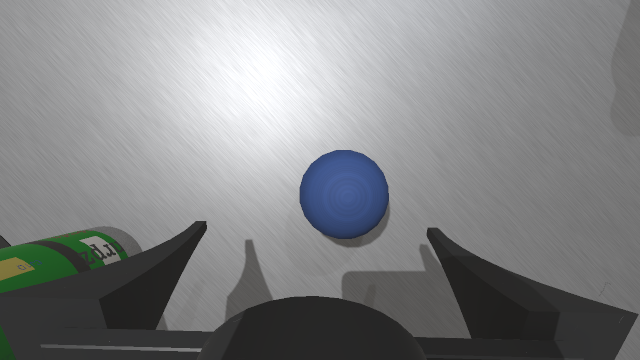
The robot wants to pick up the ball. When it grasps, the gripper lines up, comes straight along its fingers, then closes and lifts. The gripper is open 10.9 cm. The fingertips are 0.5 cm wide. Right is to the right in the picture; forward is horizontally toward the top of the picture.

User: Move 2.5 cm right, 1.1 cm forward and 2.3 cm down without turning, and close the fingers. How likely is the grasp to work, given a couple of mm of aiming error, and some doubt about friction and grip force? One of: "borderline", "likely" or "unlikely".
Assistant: likely

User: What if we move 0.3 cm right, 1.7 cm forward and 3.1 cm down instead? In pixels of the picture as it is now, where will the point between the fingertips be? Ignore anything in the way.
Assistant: (322, 190)

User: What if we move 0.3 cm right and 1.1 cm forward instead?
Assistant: (322, 206)
